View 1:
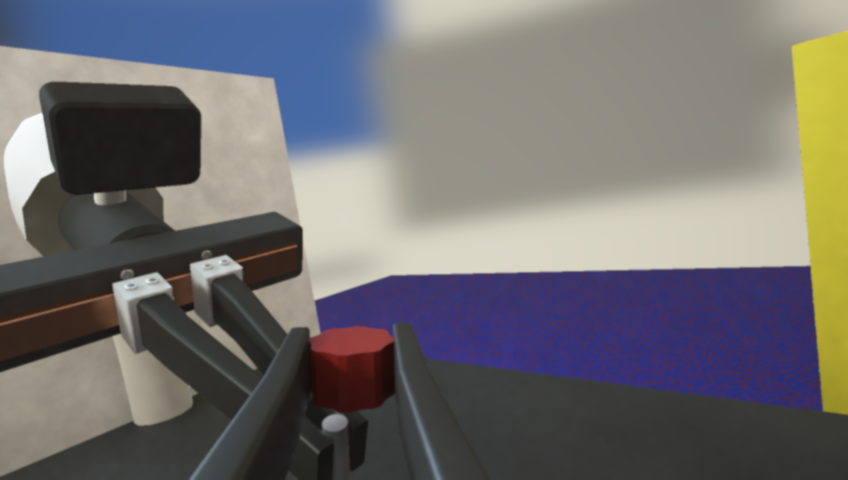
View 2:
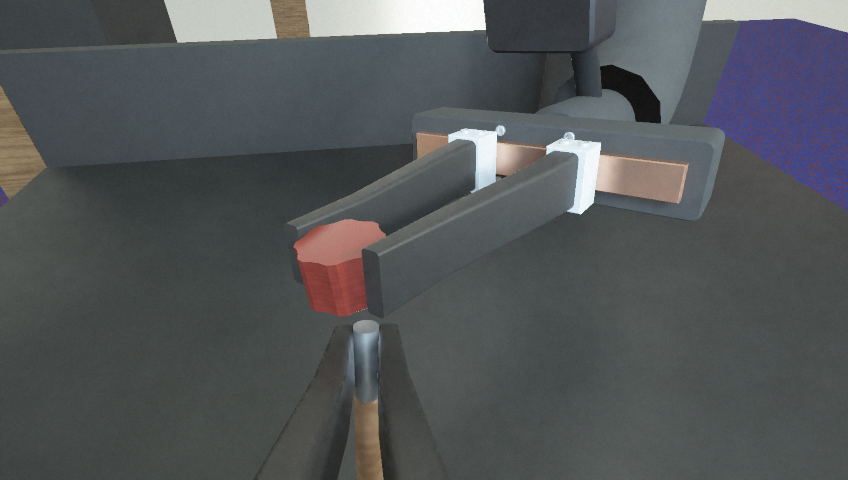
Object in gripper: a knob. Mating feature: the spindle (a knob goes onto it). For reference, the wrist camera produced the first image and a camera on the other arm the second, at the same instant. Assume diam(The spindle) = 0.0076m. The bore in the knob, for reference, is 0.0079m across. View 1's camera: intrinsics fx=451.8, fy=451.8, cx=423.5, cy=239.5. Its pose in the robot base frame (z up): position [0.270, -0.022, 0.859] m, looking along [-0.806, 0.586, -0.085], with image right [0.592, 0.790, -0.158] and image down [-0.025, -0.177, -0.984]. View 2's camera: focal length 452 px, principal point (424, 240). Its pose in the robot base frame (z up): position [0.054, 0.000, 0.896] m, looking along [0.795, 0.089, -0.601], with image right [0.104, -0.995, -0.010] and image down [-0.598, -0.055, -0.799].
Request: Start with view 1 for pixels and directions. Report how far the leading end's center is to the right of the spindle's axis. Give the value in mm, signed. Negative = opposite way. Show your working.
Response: Leading end at (352, 392), spindle at (335, 422)
Gap along the axis ≈ 10.4 mm
Pushed straight on, it lands at (354, 421)
Its miss has a component of 19.1 px to the right
Scale that way ≈ 3.36 px/mm
Offset = 19.1 / 3.36 = 5.7 mm
Answer: 5.7

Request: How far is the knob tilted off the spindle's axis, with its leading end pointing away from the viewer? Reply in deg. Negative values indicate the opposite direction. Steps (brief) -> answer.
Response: If it were straight, the knob would be seen about 54° from end-on
It's seen about 65° from end-on
Its tail end leans 65 - 54 = 11° away from the viewer, so its leading end points toward the viewer
Answer: -11

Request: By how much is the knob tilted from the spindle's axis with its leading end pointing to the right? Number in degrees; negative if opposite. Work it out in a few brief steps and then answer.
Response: Leading end at (352, 392)
10 mm back along its center line: (352, 360)
If it were straight, that would be at (351, 363)
The difference has a component of 0.7 px to the right
At about 3.47 px/mm, that's 0.7 / 3.47 = 0.2 mm
Its tail end leans asin(0.2 / 10) = 1° that way, so its leading end points to the left
Answer: -1
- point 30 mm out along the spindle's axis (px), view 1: (330, 335)
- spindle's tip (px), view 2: (365, 326)
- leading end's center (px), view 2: (350, 289)
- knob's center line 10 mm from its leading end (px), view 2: (344, 260)
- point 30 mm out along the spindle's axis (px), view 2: (363, 229)
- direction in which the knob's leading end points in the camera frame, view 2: [0.10, 0.87, 0.49]
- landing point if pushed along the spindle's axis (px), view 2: (351, 320)
